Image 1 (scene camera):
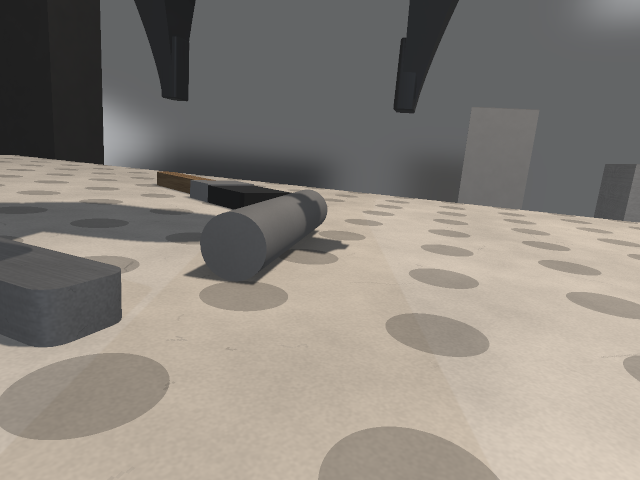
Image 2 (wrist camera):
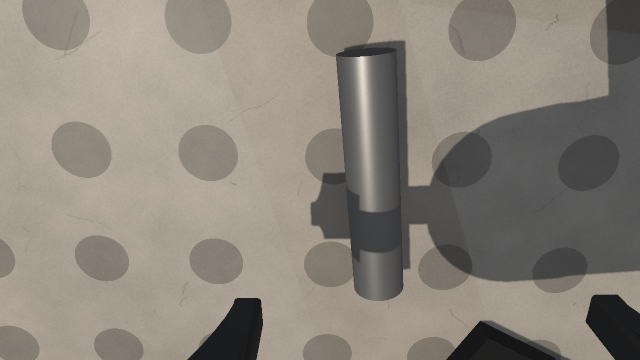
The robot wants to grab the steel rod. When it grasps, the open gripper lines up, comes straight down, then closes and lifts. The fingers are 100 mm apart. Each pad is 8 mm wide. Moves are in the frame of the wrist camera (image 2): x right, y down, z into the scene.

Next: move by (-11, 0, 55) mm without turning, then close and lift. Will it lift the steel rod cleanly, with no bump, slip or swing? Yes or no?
Yes

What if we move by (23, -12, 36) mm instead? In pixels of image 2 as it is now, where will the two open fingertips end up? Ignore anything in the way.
(333, 255) and (592, 252)

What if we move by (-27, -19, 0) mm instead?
(175, 251) and (499, 247)

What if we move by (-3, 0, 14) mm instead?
(258, 299) and (554, 296)

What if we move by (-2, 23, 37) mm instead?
(269, 342) and (526, 339)
